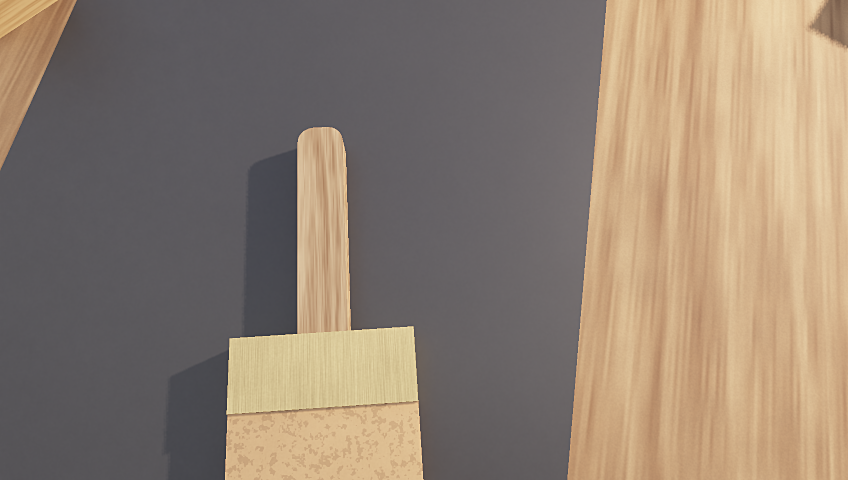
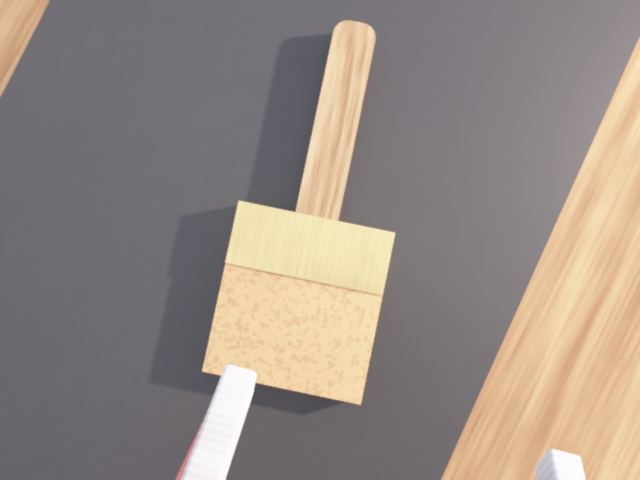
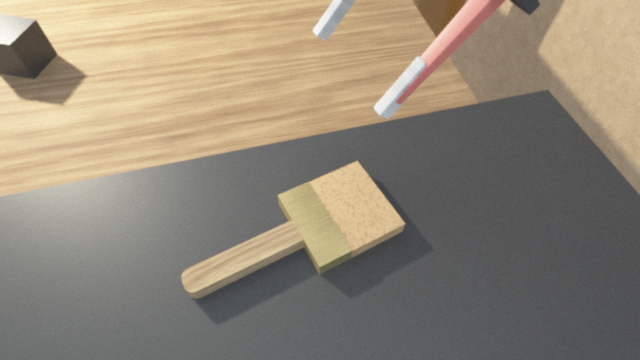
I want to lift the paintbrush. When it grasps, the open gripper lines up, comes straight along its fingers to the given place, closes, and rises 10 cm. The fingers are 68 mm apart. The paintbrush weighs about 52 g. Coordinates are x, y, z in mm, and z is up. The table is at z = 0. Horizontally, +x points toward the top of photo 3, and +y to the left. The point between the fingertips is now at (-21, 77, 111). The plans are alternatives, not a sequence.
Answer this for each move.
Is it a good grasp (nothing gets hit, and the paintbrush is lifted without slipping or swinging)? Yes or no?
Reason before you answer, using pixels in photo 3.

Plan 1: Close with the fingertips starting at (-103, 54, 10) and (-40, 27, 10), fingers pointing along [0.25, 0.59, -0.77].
Open fingertips: (376, 271) and (404, 194)
Their height above the table: 10 mm
Way in: clear.
The fingers overlap it by 4 mm from their tips.
They meet a corner or a slope.
That's too steep for friction to hold.
Answer: No

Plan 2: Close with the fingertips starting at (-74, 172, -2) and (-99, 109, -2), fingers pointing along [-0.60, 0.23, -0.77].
Open fingertips: (211, 240) and (295, 272)
Their height above the table: -2 mm
Way in: a finger hits the paintbrush at (306, 242).
Answer: No

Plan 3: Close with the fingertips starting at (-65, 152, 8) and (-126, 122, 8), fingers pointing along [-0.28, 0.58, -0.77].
Open fingertips: (238, 222) and (273, 305)
Their height above the table: 8 mm
Way in: clear.
The fingers overlap it by 8 mm from their tips.
Width at the pads: 18 mm
Once gripped, the pads press on it about 5° from head-on.
Weight: about 52 g
Center of mass: (311, 226)
The pads can hold that.
Answer: Yes

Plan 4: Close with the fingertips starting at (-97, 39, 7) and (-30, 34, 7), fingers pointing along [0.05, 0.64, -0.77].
Open fingertips: (395, 265) and (393, 185)
Their height above the table: 7 mm
Way in: clear.
The fingers overlap it by 8 mm from their tips.
They meet a corner or a slope.
That's too steep for friction to hold.
Answer: No

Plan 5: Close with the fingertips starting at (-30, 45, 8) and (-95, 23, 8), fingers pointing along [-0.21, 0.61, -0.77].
Open fingertips: (379, 184) and (419, 261)
Their height above the table: 8 mm
Way in: clear.
The fingers overlap it by 4 mm from their tips.
They only catch its edge, so the first finger pushes it aside.
Answer: No

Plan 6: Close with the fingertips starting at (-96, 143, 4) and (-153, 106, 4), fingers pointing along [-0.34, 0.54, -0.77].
Open fingertips: (246, 264) and (296, 351)
Their height above the table: 4 mm
Way in: a finger hits the paintbrush at (259, 249).
Answer: No

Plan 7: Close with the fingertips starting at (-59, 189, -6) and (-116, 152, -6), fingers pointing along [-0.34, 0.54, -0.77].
Open fingertips: (193, 223) and (231, 297)
Their height above the table: -6 mm
Way in: a finger hits the table at (203, 213).
Answer: No

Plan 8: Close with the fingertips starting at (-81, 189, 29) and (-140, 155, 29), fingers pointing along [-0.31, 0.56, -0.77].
Open fingertips: (175, 226) and (211, 317)
Their height above the table: 29 mm
Way in: clear.
Between the pads: nothing. They close 24 mm to the side of it.
Answer: No
